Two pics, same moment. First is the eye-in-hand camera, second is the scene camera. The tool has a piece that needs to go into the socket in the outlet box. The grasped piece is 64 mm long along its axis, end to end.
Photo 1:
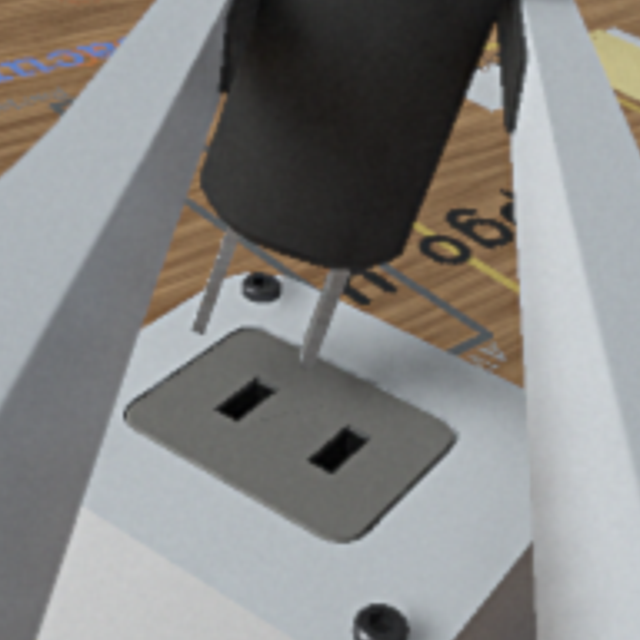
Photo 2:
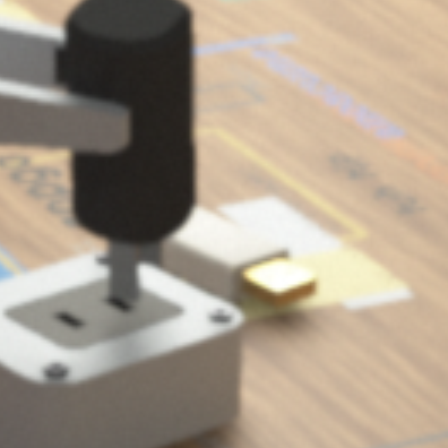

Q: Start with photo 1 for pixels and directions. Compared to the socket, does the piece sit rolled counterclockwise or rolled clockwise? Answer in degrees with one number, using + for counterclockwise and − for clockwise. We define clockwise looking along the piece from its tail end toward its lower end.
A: 29
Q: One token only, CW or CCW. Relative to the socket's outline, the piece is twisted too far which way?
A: CCW
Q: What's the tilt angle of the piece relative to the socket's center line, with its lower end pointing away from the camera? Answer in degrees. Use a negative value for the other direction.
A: -3
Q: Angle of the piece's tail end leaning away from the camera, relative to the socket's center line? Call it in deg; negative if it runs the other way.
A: 3
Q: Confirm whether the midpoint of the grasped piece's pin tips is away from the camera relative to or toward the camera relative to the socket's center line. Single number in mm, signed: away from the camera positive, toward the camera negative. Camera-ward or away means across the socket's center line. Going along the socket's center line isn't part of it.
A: 7.2
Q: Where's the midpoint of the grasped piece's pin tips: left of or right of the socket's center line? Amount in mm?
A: Left, 5.5 mm
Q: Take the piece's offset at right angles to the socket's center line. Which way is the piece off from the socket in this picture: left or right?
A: left
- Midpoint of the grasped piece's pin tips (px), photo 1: (254, 338)
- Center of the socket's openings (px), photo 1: (293, 423)
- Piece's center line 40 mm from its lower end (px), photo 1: (370, 27)
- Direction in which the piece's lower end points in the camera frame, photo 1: [-0.33, 0.90, 0.28]
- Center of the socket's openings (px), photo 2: (94, 311)
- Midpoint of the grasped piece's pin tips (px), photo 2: (136, 281)
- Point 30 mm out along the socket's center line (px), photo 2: (93, 175)
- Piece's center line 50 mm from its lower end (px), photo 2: (130, 73)
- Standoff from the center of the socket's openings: 5.5 mm
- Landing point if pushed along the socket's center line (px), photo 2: (136, 306)
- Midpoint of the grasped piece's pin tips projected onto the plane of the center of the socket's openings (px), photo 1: (249, 378)
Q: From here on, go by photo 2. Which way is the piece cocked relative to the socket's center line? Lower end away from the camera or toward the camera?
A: Away
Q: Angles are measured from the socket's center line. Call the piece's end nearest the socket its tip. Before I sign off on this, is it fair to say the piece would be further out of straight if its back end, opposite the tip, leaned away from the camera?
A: No
